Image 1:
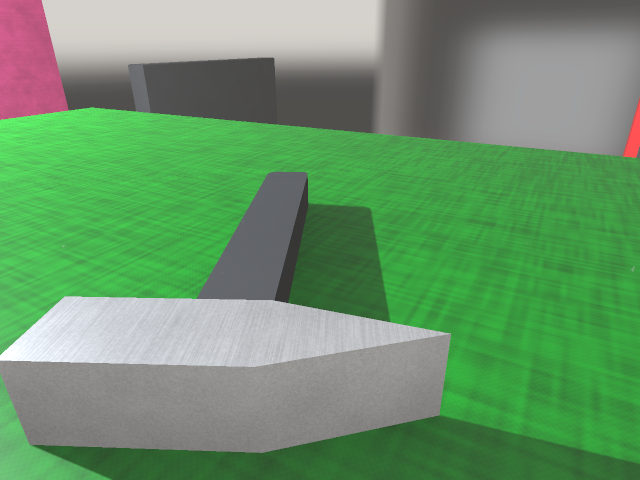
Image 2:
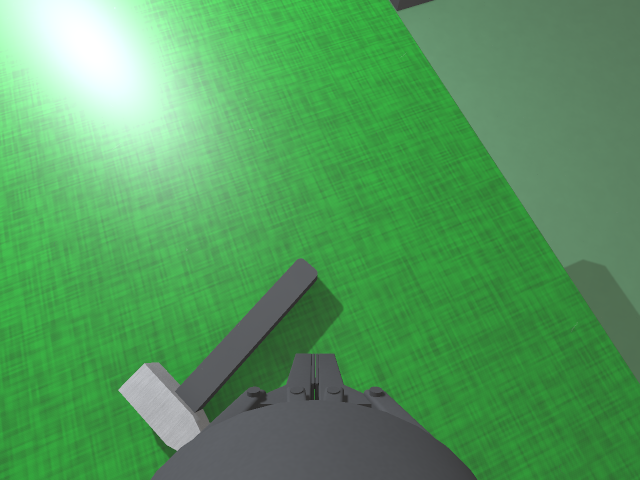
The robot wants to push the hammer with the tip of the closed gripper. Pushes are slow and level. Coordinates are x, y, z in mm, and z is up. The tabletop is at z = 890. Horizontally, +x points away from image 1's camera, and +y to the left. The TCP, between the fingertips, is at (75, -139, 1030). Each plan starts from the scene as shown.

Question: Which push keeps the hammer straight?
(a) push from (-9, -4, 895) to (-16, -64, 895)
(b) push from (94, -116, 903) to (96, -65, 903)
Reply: (a)

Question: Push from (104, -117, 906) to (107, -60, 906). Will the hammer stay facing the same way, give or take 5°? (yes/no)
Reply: no

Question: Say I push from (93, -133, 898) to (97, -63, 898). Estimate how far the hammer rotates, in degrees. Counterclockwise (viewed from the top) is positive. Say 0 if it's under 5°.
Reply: 20

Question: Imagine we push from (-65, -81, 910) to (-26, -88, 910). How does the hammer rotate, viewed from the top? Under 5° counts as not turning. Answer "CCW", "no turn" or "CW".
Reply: CCW

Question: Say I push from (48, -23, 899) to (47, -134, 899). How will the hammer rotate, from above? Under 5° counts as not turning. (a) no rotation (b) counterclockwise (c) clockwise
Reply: c

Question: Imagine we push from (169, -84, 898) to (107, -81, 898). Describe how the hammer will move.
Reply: It slides along with almost no turn.
